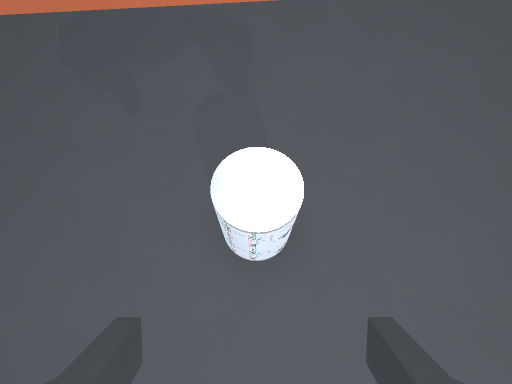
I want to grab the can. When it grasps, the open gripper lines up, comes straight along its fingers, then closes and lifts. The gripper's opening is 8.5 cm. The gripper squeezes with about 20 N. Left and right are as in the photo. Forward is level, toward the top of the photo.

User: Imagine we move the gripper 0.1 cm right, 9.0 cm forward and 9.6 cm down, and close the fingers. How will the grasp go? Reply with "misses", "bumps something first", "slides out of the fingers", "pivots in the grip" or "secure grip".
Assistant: secure grip

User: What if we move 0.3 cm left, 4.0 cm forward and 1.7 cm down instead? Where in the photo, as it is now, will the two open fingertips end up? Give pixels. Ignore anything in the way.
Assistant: (160, 246) and (337, 246)
